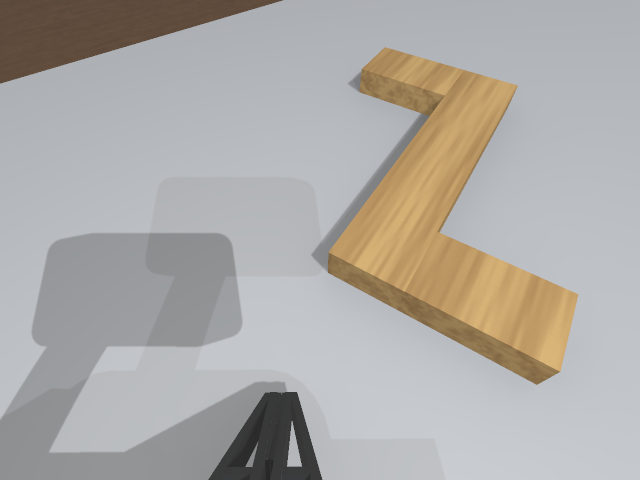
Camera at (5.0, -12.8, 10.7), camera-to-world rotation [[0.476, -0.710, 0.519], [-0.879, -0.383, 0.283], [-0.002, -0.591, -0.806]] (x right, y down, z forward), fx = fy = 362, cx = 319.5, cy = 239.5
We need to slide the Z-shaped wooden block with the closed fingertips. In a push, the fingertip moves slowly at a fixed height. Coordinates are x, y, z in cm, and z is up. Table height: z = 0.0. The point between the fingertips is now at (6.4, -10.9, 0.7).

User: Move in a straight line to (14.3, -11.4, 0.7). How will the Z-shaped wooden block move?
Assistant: It slides along with almost no turn.

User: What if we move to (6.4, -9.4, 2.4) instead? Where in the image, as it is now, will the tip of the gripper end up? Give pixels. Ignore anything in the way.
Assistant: (217, 350)

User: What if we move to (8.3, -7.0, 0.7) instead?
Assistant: (210, 280)

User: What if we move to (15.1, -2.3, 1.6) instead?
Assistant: (216, 104)
